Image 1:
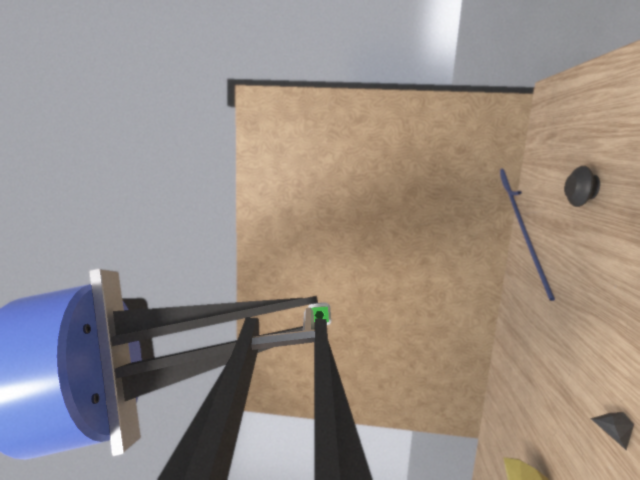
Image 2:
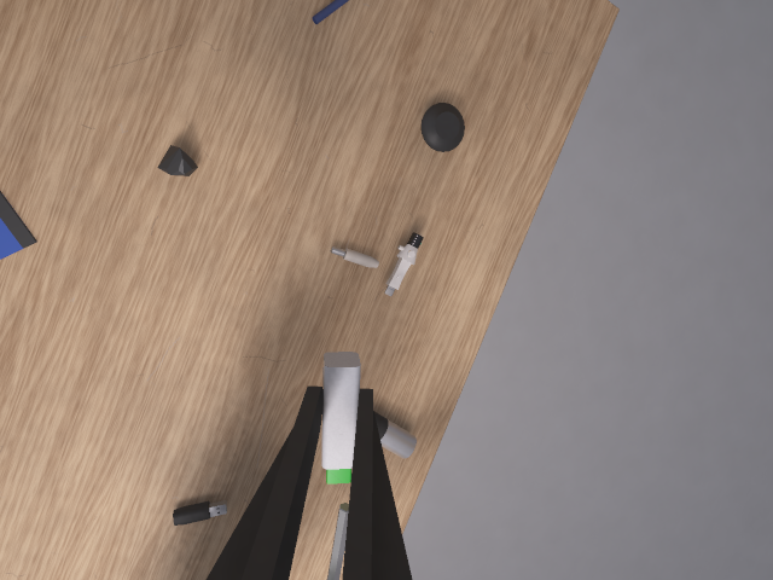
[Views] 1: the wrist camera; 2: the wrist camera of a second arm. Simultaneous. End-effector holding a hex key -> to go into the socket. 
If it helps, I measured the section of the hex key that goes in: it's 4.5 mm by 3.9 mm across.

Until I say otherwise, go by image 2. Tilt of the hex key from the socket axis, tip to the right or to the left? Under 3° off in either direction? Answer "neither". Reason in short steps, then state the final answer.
Tip at (345, 506)
20 mm back along its center line: (337, 557)
If it were straight, that would be at (344, 557)
The difference has a component of 7.0 px to the left
At about 3.02 px/mm, that's 7.0 / 3.02 = 2.3 mm
Its back end leans asin(2.3 / 20) = 7° that way, so its tip points to the right
Answer: Right
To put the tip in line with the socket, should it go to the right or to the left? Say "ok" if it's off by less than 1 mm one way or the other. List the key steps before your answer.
Tip at (345, 506), socket at (338, 474)
Gap along the axis ≈ 8.1 mm
Pushed straight in, it lands at (346, 485)
Its miss has a component of 8.8 px to the right
Scale that way ≈ 3.12 px/mm
Offset = 8.8 / 3.12 = 2.8 mm
Answer: Left
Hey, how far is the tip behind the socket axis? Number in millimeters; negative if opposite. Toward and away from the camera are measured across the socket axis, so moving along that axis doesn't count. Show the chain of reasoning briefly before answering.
Tip at (345, 506), socket at (338, 474)
Gap along the axis ≈ 8.1 mm
Pushed straight in, it lands at (346, 485)
Its miss has a component of 10.1 px toward the viewer
Scale that way ≈ 2.03 px/mm
Offset = 10.1 / 2.03 = 5.0 mm
Answer: -5.0
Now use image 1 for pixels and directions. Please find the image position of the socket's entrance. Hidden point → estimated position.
(319, 315)
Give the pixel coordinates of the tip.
(308, 311)
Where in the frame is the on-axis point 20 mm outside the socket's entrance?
(320, 317)
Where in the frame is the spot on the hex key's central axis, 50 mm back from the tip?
(308, 333)
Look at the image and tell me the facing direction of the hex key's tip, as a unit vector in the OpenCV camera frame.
[-0.03, 0.03, 1.00]
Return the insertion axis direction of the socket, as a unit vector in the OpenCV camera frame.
[-0.01, 0.14, 0.99]
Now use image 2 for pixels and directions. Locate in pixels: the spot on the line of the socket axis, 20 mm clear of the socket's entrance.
(336, 525)
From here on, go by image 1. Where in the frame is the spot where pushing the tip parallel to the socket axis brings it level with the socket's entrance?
(309, 310)
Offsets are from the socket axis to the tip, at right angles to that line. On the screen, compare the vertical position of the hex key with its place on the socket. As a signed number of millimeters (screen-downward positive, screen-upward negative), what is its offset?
-2.0 mm
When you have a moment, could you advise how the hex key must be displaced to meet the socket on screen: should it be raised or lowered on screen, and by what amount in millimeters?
Lowered, 2.0 mm
